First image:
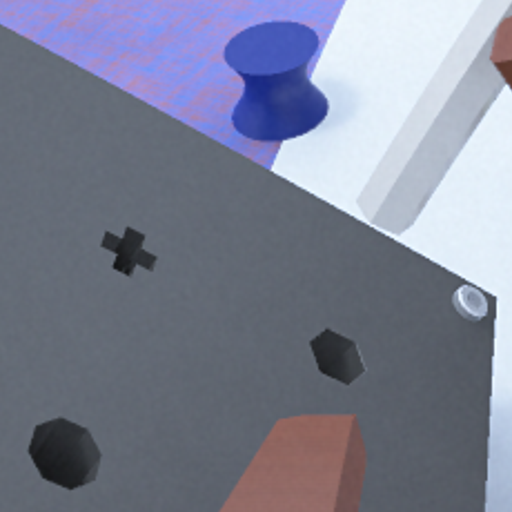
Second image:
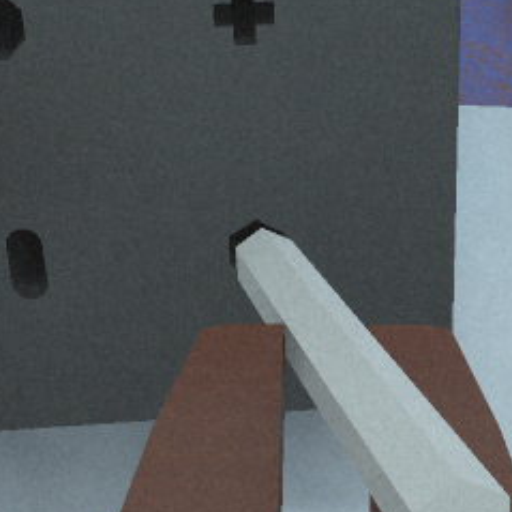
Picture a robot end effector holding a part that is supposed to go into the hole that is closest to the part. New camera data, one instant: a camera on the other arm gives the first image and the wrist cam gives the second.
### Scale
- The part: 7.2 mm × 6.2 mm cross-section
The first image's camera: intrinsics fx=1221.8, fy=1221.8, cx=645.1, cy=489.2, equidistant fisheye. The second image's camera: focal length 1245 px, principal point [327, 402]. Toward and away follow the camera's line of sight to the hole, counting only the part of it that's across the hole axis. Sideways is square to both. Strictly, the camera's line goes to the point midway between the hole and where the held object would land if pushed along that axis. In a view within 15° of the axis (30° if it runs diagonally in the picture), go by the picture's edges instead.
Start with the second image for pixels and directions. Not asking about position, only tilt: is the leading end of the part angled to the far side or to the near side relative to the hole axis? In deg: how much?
7° to the far side

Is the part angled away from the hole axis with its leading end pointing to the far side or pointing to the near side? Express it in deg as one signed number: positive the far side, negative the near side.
7

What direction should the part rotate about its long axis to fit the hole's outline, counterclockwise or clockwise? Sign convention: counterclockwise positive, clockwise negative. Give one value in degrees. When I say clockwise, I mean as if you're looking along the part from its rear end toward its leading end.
-1

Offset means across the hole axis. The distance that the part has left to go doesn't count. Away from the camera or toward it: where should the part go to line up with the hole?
Away from it

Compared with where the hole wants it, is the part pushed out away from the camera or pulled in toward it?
Pulled in

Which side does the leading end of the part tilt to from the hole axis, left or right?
left

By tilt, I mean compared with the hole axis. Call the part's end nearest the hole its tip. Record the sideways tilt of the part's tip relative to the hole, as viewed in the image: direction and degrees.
Left, 9°
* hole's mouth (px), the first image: [338, 356]
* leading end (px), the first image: [384, 213]
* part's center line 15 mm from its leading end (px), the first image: [450, 109]
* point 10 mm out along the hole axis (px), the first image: [381, 313]
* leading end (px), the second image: [264, 260]
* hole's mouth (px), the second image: [257, 251]
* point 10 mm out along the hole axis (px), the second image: [260, 283]
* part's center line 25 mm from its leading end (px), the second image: [315, 330]
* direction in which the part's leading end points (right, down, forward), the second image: [-0.23, -0.36, 0.91]
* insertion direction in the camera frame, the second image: [-0.08, -0.49, 0.87]
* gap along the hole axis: 23.2 mm
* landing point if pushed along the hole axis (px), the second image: [257, 186]
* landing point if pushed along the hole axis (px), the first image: [280, 324]

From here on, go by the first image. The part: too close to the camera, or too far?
Too close

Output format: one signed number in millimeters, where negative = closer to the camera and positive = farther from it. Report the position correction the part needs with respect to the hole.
3.2
